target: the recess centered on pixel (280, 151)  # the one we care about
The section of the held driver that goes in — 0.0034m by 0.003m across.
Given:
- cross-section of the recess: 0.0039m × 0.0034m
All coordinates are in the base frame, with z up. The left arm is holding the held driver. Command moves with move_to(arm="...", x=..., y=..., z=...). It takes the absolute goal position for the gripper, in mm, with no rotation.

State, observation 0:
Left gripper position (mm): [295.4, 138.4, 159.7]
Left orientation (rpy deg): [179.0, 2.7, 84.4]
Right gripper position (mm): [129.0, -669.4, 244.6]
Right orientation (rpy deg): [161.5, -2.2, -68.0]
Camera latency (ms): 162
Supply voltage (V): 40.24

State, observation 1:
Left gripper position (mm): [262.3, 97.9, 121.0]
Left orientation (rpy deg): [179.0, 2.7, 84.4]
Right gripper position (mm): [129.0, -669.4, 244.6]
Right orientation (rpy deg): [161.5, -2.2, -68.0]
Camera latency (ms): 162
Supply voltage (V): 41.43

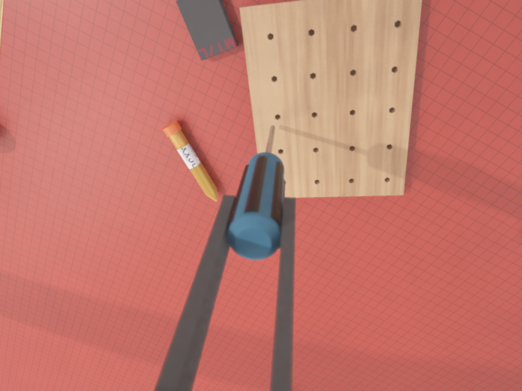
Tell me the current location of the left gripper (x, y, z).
[262.3, 97.9, 121.0]
